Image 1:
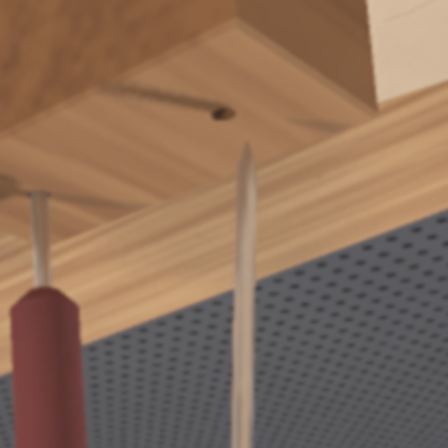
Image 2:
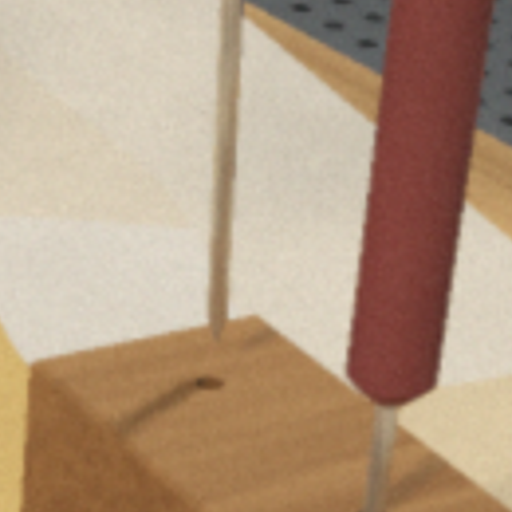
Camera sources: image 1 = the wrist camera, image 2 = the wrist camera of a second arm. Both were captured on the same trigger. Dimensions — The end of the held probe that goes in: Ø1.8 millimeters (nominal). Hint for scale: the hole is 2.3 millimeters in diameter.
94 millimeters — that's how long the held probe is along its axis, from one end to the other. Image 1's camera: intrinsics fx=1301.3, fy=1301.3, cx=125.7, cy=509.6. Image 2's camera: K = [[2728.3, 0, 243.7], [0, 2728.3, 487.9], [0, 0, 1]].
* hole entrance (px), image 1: (223, 114)
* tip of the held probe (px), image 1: (247, 142)
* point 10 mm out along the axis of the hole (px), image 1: (231, 219)
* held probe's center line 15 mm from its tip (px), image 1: (244, 299)
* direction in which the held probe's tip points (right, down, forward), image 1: [0.03, -0.97, 0.22]
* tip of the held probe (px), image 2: (216, 342)
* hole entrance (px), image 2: (210, 383)
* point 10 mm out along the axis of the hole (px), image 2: (221, 273)
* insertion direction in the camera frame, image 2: [-0.09, 0.86, 0.50]
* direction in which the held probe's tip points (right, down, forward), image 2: [-0.04, 0.82, 0.58]
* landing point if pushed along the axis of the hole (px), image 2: (213, 372)
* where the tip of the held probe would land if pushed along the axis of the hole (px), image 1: (244, 113)
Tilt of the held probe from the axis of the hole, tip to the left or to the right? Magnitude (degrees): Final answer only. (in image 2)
3 deg right
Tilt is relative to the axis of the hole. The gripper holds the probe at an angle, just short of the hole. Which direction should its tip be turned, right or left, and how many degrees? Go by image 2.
Left, 3 degrees
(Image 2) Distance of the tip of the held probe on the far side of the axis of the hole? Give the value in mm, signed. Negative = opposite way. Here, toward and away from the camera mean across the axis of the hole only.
2
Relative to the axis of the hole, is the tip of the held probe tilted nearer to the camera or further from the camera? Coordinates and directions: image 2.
further
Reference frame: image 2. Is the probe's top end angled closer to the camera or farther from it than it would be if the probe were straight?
It's angled closer to the camera.
